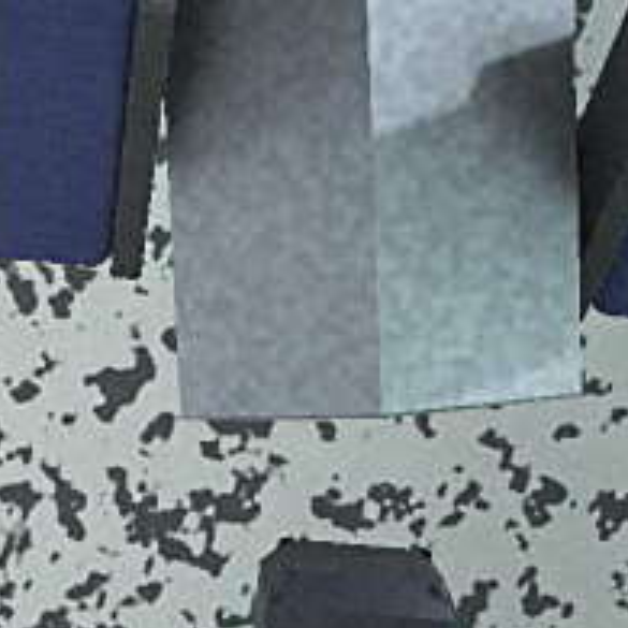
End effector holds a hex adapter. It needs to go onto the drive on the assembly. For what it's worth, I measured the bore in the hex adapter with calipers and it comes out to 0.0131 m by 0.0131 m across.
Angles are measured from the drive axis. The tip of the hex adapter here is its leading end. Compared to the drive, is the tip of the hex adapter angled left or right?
Right.
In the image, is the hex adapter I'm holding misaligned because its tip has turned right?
Yes
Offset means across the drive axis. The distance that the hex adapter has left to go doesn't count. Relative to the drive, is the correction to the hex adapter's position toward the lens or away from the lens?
Toward the lens
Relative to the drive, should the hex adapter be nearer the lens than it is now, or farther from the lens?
Nearer
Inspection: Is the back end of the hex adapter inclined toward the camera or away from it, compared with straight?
The back end is inclined 6° away from the camera.
